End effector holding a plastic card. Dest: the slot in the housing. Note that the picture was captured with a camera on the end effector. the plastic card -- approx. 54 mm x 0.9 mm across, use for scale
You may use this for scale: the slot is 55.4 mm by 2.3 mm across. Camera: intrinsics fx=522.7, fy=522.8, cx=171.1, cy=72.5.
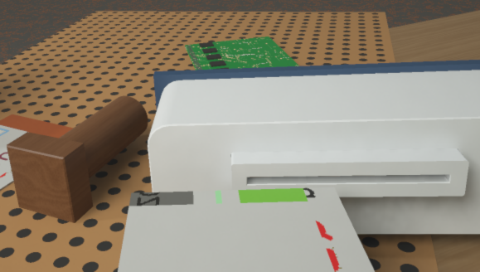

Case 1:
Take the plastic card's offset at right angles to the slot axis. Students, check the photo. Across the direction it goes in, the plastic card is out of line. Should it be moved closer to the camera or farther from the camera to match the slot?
Farther

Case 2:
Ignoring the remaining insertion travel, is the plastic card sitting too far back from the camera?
No.

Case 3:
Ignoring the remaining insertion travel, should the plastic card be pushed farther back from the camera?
Yes.

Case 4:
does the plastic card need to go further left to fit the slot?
no

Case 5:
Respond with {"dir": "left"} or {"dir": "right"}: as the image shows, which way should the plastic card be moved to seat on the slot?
{"dir": "right"}

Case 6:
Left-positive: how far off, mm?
31.0 mm

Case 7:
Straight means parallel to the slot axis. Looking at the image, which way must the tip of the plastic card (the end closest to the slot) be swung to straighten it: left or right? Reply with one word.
right

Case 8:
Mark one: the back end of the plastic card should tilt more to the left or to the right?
left
